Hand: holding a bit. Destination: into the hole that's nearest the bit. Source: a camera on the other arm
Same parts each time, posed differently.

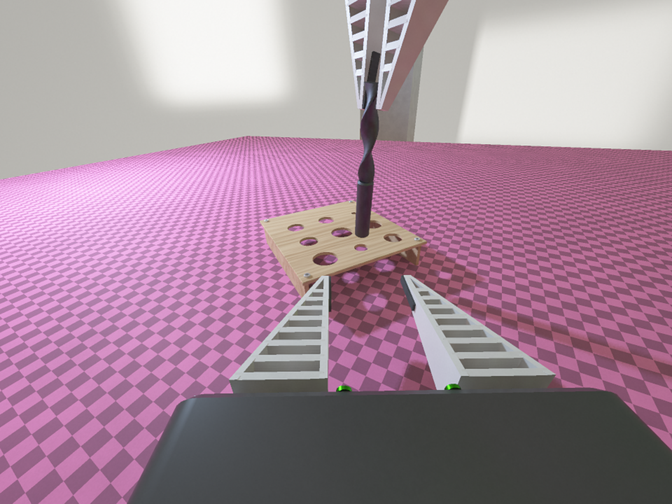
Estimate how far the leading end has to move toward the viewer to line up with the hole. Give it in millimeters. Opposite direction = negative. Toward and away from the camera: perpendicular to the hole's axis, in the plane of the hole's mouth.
-2.4
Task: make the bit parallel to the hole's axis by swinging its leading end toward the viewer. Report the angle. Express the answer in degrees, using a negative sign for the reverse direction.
10

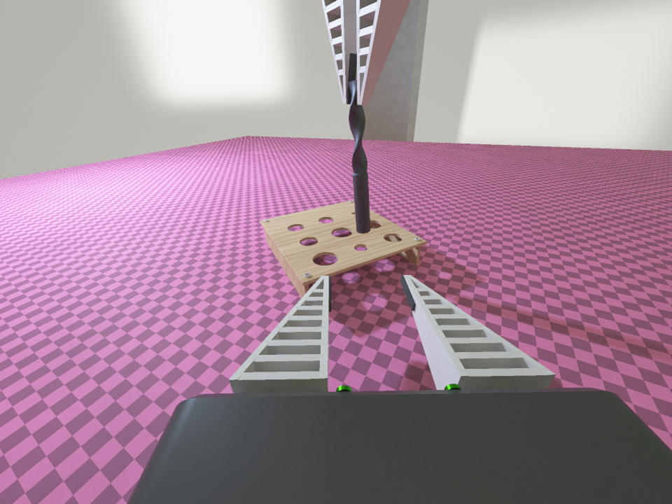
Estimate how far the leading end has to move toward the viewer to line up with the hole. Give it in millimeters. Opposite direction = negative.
-0.5
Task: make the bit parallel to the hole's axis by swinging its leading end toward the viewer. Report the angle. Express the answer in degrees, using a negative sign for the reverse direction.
-6

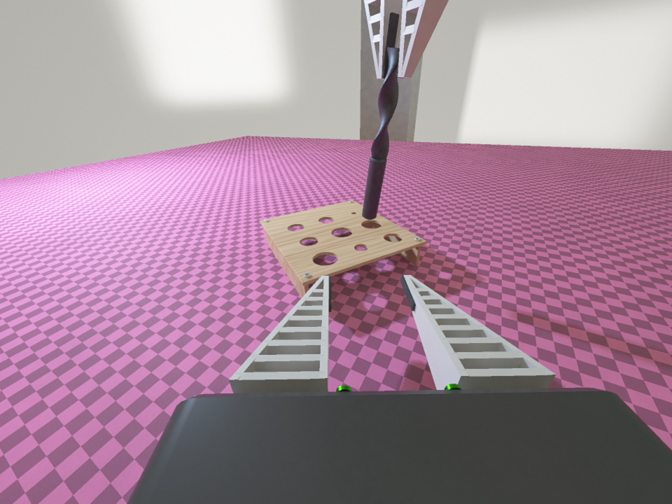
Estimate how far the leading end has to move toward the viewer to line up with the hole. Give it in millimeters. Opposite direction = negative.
-0.9
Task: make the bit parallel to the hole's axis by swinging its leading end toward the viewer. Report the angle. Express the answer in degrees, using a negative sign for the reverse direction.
9

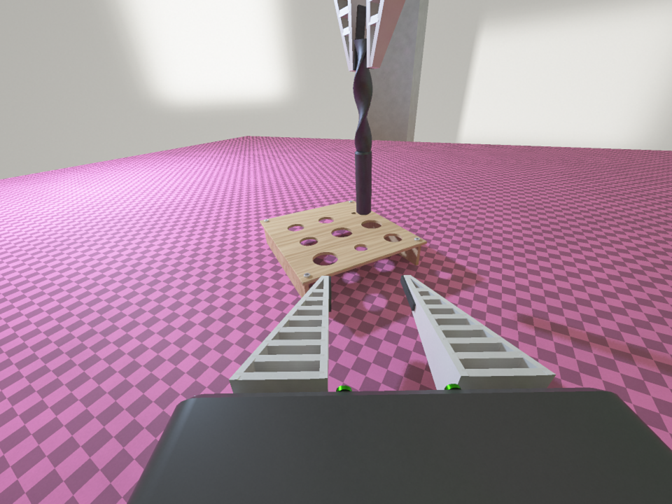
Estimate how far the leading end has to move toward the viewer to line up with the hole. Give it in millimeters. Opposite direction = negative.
-1.8
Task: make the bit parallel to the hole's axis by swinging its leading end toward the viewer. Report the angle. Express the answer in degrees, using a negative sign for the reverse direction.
7

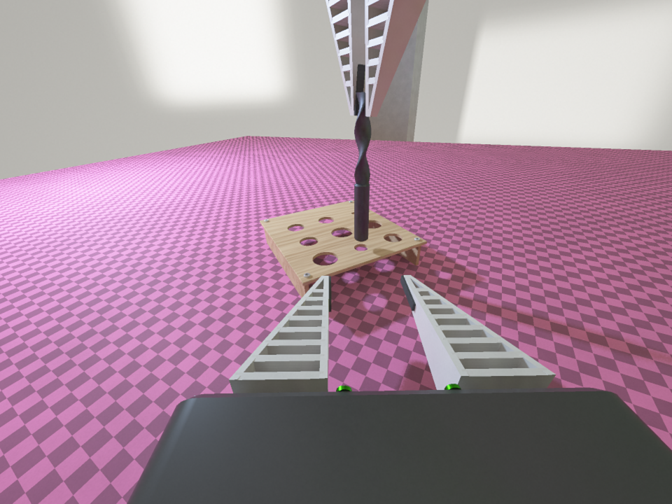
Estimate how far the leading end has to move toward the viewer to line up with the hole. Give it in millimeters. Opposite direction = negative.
0.0
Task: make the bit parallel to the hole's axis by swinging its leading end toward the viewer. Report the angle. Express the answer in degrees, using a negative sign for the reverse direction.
0

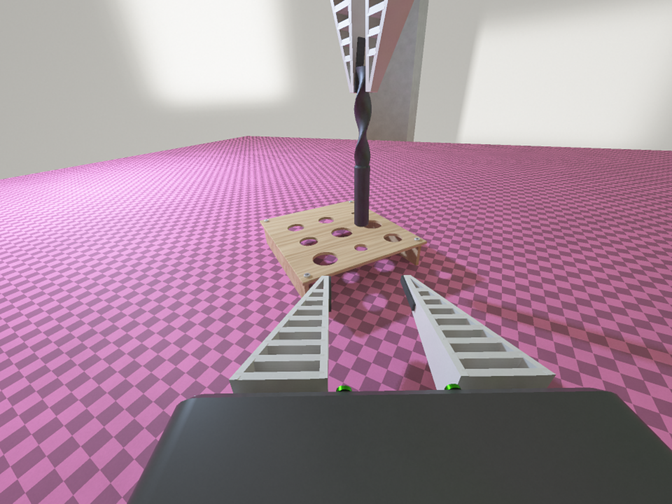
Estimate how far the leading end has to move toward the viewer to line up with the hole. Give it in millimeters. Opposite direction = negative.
0.2
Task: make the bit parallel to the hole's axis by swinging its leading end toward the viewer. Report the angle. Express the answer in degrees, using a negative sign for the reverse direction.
0
